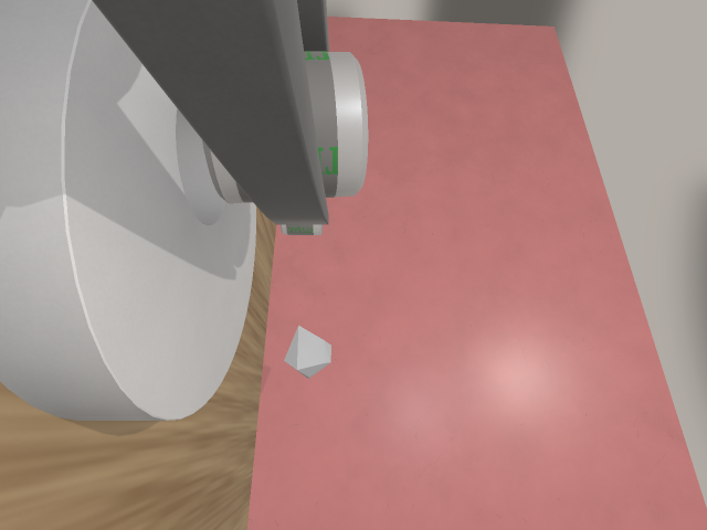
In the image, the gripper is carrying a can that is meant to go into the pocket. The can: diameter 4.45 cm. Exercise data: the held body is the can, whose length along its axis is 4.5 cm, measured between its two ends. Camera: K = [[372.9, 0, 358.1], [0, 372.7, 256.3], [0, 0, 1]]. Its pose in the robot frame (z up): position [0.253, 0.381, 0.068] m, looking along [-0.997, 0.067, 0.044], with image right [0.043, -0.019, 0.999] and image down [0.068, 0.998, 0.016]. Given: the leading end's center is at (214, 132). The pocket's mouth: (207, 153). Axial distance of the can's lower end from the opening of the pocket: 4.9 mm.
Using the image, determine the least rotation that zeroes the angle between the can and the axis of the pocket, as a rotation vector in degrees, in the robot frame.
[-5, 7, 0]
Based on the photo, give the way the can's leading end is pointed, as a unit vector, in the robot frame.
[0.12, 0.09, -0.99]
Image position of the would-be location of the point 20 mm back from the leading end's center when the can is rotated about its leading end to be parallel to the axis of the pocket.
(279, 134)
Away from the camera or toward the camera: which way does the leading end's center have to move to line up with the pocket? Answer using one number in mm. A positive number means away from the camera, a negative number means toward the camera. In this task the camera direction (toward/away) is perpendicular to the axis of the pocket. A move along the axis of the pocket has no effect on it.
6.2
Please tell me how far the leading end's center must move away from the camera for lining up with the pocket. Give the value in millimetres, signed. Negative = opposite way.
6.2
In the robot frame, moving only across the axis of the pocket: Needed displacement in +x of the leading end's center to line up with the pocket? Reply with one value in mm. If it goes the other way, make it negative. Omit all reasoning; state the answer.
-7.4
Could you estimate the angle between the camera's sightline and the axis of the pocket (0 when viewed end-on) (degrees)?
70.9 degrees
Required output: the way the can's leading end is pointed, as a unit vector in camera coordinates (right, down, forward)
[-0.98, 0.09, -0.16]
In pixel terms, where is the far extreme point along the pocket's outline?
(229, 152)
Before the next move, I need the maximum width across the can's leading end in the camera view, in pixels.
139 px
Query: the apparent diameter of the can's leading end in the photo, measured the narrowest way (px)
24 px
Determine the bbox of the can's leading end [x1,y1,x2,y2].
[196, 60, 228, 197]
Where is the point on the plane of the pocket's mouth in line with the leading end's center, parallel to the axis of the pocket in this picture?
(199, 132)
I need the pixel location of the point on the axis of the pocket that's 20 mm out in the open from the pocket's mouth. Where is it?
(268, 155)
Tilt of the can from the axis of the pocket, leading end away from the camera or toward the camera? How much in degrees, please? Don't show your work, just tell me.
Toward, 7.8 degrees
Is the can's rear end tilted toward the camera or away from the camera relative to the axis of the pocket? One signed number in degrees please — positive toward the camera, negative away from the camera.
-7.8
